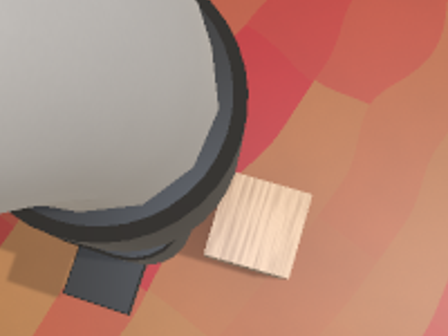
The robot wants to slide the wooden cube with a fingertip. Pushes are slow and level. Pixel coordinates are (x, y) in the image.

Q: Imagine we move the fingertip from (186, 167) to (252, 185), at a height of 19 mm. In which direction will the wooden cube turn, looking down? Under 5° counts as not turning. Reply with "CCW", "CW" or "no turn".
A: CW
